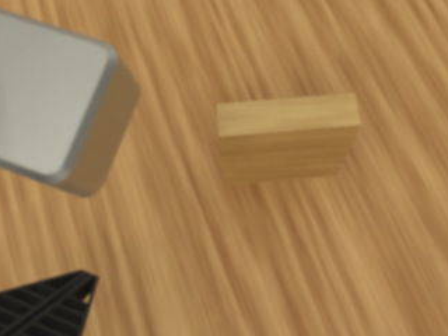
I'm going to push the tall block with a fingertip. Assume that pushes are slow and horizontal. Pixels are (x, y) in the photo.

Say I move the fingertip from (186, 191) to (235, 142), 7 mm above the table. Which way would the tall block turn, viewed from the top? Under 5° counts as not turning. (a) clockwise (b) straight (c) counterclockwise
a
